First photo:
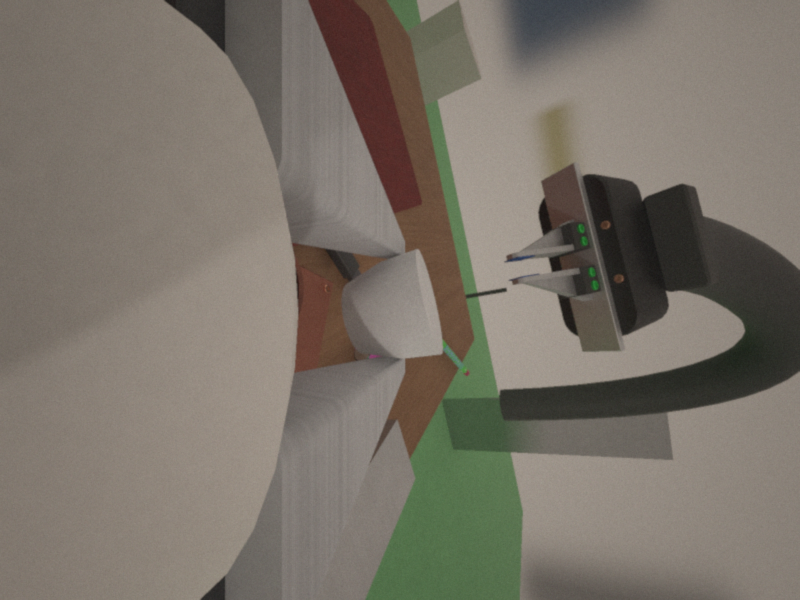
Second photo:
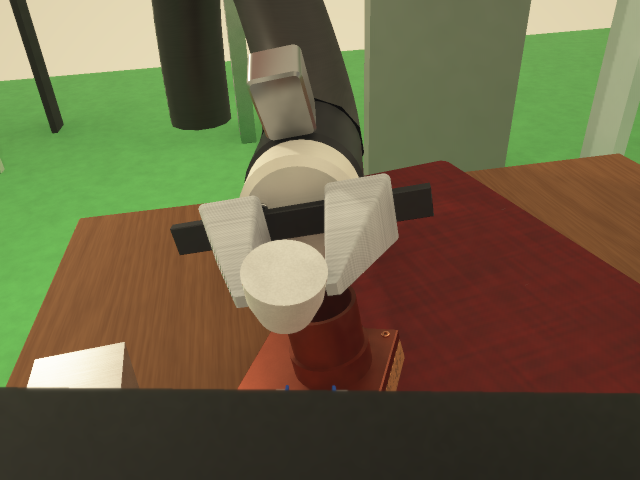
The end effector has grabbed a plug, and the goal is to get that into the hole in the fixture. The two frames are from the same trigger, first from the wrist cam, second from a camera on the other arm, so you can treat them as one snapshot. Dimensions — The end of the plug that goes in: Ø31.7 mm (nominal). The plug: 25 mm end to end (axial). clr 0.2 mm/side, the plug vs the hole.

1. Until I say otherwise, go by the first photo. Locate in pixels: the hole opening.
[254, 286]

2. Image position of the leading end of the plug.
[357, 317]

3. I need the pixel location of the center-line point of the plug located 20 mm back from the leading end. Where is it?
[415, 304]

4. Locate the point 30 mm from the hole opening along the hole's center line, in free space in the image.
[338, 283]

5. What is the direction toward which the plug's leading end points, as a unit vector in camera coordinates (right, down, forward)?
[-0.96, 0.22, 0.20]

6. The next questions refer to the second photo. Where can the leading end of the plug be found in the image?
[285, 310]

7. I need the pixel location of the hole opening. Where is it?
[318, 300]

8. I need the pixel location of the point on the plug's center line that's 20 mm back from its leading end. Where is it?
[284, 278]

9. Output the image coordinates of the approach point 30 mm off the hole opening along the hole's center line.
[304, 246]

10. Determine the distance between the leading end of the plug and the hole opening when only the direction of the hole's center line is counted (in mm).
16 mm

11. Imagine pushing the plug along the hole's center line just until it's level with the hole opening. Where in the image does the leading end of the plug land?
[294, 339]

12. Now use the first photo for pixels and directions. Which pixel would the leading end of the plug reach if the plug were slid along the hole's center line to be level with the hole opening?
[321, 317]

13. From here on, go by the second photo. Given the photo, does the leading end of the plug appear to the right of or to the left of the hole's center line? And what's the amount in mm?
left, 15 mm

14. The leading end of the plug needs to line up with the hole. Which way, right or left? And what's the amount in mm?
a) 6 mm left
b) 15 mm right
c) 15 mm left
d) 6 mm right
b

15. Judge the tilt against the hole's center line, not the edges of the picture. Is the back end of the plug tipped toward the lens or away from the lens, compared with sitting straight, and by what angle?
Toward the lens, 19°

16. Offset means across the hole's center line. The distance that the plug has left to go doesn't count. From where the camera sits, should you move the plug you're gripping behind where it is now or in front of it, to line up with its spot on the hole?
Behind

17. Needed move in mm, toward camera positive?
-24 mm

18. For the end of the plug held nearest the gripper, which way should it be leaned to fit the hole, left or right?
left
